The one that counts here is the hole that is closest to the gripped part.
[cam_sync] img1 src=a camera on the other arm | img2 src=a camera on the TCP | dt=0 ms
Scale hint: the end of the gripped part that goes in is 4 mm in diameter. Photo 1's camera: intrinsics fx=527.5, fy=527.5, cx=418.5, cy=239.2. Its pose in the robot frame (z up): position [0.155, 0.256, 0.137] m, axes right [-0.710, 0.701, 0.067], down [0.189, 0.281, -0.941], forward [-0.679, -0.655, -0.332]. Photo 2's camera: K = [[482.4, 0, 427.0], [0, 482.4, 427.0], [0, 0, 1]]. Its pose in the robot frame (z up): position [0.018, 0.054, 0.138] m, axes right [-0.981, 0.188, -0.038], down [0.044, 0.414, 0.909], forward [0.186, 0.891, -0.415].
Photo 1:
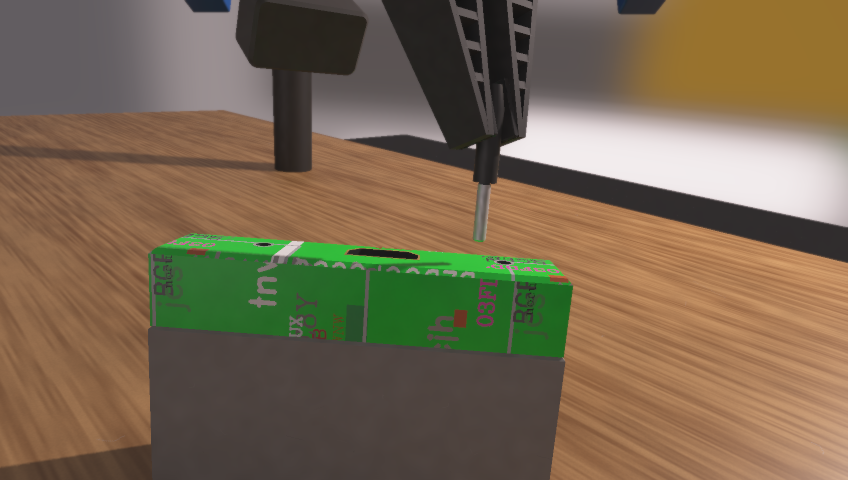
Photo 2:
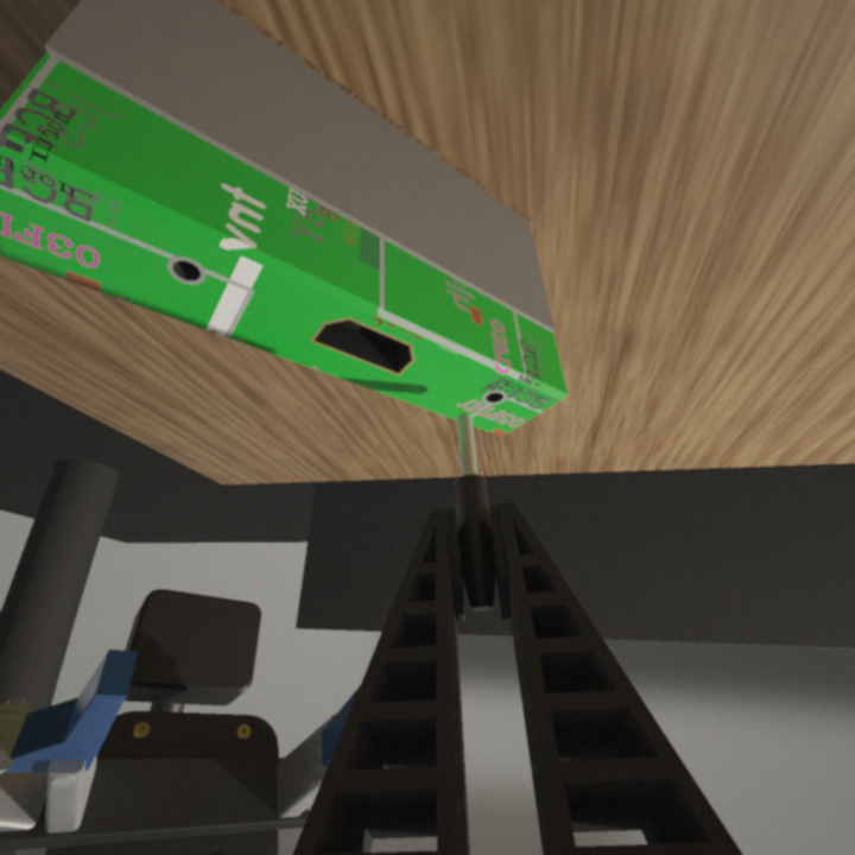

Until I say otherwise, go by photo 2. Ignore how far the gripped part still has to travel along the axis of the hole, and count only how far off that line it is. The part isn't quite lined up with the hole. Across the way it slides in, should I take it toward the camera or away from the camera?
away
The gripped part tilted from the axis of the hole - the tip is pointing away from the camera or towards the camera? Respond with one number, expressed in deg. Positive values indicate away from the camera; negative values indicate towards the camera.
0
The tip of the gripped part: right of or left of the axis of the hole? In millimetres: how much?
left, 8 mm
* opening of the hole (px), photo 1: (503, 262)
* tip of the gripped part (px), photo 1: (478, 240)
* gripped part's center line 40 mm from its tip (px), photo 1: (492, 106)
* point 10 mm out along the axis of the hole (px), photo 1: (507, 231)
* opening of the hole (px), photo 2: (494, 397)
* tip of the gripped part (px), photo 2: (463, 415)
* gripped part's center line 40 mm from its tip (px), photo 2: (479, 576)
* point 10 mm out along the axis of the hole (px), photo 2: (499, 429)
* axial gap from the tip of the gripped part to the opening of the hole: 7 mm
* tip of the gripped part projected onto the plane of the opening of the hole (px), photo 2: (461, 393)
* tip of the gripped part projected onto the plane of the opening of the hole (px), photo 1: (476, 262)
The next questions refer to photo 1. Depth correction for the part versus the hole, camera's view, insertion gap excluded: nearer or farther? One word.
farther
